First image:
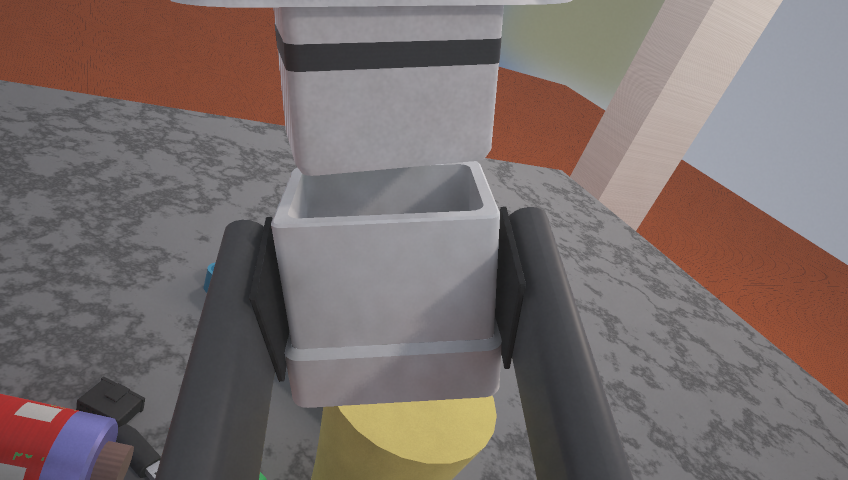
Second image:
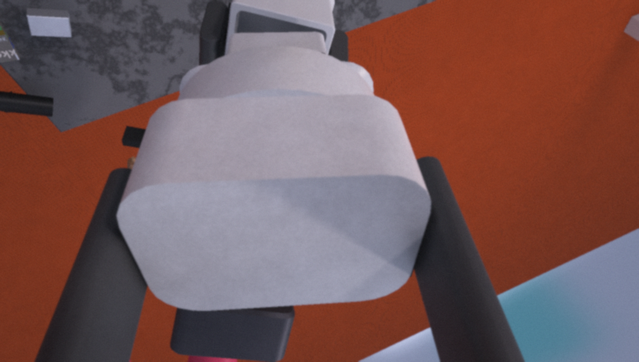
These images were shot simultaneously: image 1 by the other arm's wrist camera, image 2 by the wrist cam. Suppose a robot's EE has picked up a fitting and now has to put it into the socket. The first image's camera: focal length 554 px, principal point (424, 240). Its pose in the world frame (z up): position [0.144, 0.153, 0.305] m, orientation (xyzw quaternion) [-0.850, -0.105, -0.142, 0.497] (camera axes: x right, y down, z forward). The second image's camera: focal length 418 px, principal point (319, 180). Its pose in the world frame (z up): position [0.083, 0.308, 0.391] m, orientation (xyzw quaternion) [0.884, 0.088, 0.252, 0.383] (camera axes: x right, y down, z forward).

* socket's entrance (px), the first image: (386, 188)
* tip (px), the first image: (385, 147)
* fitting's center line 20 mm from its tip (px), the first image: (384, 19)
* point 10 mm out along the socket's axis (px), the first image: (383, 132)
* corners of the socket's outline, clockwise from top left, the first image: (303, 170), (468, 163), (485, 210), (285, 219)
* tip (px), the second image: (277, 58)
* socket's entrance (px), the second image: (278, 48)
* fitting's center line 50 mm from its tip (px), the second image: (279, 154)
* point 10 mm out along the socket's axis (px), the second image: (277, 61)
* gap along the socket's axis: 0.8 cm
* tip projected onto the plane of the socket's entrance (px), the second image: (278, 48)
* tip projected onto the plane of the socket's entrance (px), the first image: (387, 188)
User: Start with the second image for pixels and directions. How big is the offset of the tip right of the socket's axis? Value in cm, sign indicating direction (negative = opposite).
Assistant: 0.0
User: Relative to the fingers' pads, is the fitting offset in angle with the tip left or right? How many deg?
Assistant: 0°
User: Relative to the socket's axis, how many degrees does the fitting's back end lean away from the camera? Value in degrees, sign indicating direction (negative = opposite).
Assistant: 1
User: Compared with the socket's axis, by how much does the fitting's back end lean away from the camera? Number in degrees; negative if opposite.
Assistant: 1
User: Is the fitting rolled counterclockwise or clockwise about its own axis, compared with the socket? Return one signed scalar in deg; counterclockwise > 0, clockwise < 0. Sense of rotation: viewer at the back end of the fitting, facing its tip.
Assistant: 14
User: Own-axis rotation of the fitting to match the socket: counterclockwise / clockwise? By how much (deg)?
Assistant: clockwise, 14°
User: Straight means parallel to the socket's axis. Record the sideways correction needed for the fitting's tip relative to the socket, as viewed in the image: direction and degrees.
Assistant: Right, 3°
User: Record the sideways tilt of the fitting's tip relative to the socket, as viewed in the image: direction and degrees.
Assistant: Left, 3°
